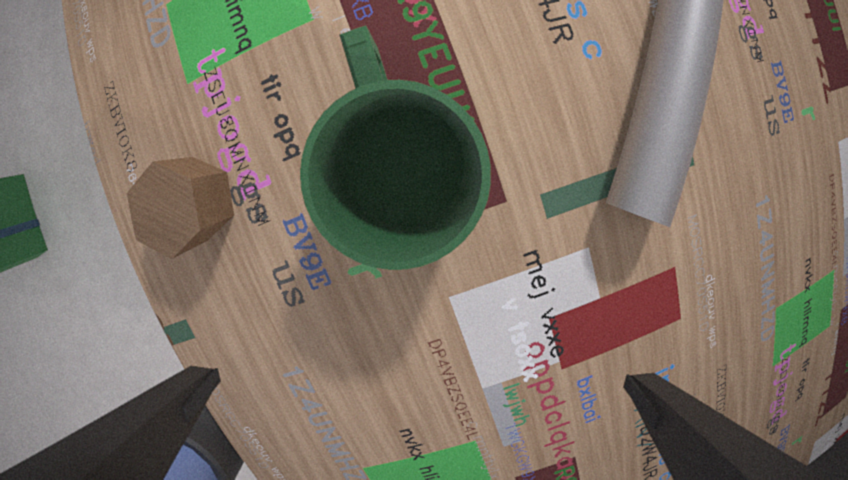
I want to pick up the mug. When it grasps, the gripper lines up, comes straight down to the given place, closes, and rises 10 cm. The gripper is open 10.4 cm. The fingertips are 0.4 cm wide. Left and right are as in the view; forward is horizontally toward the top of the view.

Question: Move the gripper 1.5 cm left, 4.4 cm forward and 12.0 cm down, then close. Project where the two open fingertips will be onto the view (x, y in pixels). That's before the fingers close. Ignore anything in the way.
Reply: (291, 169) and (499, 170)

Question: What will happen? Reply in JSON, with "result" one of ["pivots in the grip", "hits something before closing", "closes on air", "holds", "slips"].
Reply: {"result": "holds"}

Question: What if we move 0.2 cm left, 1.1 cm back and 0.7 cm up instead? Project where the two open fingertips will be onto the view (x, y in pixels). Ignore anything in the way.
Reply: (212, 423) and (617, 431)

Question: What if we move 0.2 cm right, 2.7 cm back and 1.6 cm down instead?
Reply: (262, 419) and (591, 423)

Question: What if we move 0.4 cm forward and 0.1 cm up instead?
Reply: (214, 363) and (629, 370)

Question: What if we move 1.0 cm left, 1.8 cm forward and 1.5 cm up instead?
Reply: (140, 332) and (625, 348)

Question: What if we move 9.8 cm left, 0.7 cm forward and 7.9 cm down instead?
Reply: (125, 257) and (314, 264)

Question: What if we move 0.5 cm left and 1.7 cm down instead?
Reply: (230, 343) and (585, 351)

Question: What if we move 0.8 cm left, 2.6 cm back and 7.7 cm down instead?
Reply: (289, 333) and (524, 338)

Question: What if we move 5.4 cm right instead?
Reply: (431, 386) and (765, 357)
